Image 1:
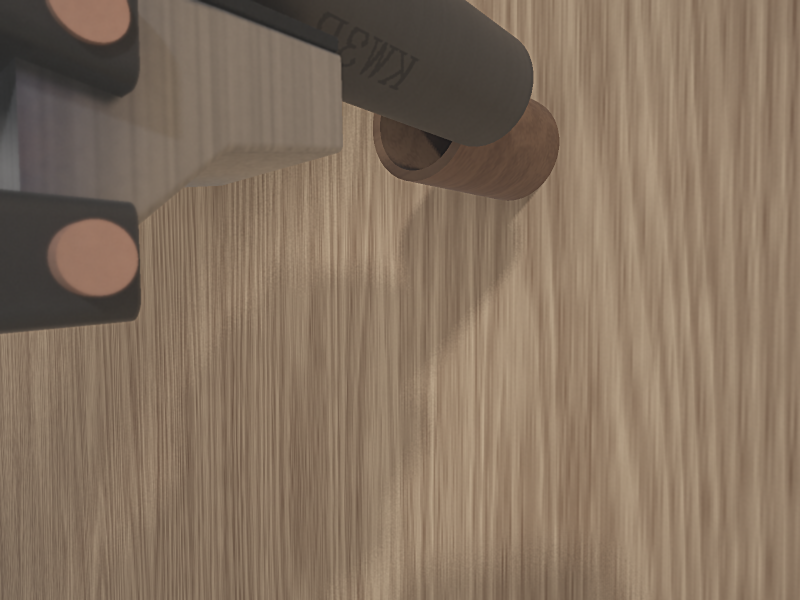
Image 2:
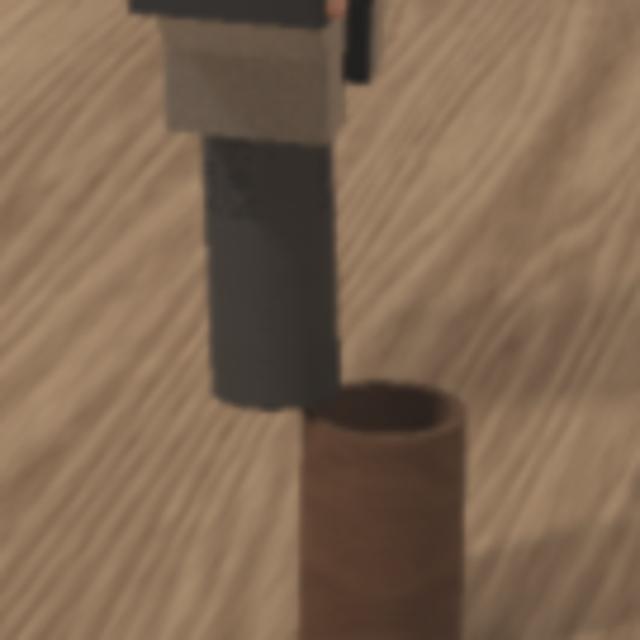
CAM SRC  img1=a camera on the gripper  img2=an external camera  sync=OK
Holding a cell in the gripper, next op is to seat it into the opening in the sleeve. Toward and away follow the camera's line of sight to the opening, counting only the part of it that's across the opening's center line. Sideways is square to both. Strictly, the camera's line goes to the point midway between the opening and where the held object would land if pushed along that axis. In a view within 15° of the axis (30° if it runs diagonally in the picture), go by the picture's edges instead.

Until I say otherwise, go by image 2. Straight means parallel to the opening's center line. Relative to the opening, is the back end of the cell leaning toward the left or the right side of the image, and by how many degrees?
Toward the left side, 3 degrees

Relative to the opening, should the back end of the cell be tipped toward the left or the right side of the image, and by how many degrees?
Toward the right side, 3 degrees

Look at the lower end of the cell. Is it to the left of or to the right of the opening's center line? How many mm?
left, 15 mm

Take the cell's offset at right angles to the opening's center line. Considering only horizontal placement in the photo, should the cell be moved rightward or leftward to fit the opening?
It should be moved rightward.

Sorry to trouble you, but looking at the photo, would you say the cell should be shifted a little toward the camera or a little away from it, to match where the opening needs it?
toward
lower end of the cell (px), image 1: (483, 90)
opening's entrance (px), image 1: (417, 117)
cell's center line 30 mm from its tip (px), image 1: (359, 24)
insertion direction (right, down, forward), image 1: [0.66, -0.03, 0.75]
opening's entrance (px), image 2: (384, 409)
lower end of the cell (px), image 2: (276, 390)
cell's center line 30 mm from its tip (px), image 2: (268, 185)
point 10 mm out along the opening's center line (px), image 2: (385, 341)
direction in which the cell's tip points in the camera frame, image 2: [0.04, 0.97, 0.23]
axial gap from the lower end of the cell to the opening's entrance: 2 mm
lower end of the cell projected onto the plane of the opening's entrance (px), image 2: (276, 401)
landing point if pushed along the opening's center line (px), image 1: (488, 93)

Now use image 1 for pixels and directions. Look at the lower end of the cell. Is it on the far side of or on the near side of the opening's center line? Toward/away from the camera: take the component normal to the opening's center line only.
near side

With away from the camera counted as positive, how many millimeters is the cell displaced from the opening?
-13 mm
